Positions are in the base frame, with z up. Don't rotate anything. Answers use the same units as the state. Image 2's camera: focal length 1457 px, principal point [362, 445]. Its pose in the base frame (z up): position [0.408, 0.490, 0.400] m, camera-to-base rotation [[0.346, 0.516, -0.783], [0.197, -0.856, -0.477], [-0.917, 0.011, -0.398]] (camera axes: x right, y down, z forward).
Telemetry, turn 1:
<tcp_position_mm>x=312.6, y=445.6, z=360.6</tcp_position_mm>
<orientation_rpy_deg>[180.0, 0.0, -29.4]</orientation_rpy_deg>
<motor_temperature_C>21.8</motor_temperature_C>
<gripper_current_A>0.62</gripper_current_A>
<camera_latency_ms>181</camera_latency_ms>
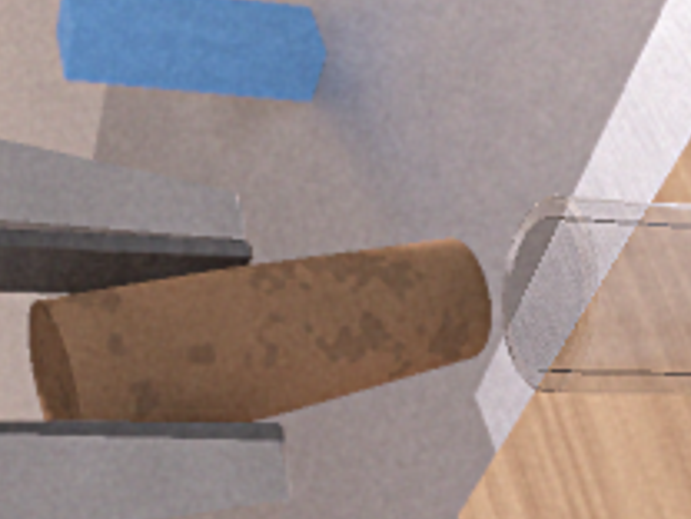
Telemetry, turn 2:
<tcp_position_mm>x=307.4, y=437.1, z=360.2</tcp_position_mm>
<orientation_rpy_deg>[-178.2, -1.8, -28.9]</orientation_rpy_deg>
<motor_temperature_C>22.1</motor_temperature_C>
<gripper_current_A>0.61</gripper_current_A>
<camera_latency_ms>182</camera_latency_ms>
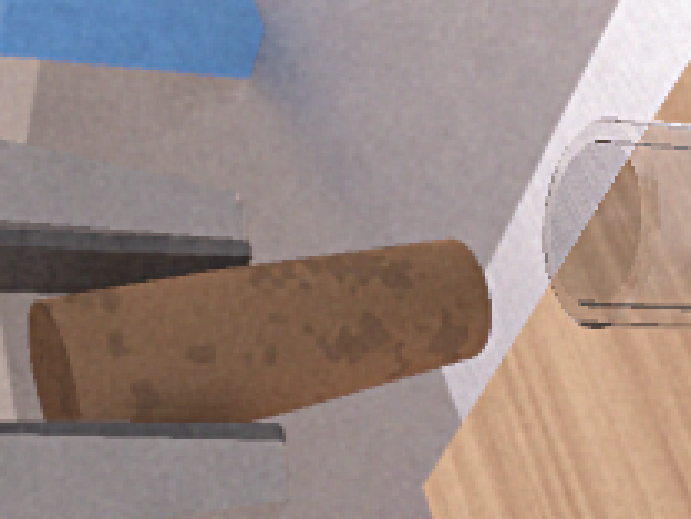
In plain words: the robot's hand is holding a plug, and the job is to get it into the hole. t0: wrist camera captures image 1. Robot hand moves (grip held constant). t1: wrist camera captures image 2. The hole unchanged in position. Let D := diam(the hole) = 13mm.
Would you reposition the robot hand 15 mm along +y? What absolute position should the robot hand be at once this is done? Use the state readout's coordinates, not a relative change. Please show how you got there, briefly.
Now at x=307.4, y=437.1, z=360.2
Move by x=0.0, y=15.0, z=0.0
x: 307.4 + 0.0 = 307.4
y: 437.1 + 15.0 = 452.1
z: 360.2 + 0.0 = 360.2
Final answer: x=307.4, y=452.1, z=360.2
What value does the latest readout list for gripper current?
0.61 A
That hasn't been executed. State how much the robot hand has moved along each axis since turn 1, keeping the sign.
x=-5.2, y=-8.5, z=-0.4
